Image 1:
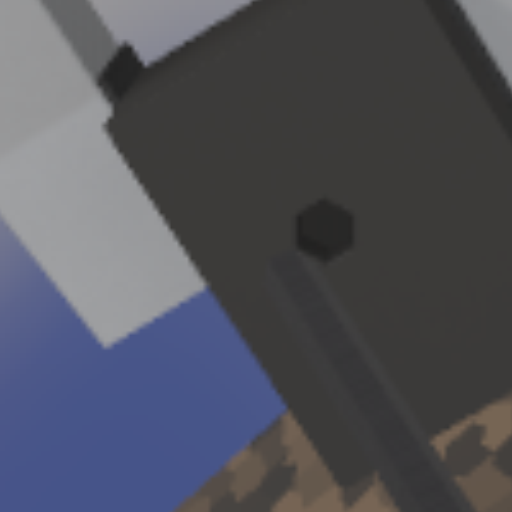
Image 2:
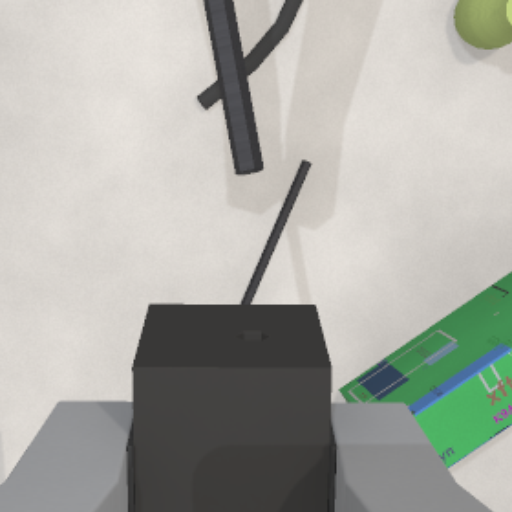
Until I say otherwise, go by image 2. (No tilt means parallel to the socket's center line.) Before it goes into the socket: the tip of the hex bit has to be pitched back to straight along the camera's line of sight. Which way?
Away from the lens
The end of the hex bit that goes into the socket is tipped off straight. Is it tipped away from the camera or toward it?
toward
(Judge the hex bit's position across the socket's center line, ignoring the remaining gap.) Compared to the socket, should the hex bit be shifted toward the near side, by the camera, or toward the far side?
Toward the far side, 2 mm.
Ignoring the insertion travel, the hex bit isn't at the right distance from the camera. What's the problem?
It's too close to the camera.
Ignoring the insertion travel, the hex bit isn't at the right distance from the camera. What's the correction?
Move it farther from the camera.
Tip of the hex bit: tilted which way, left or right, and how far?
11° to the right
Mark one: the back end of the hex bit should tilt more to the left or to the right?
right
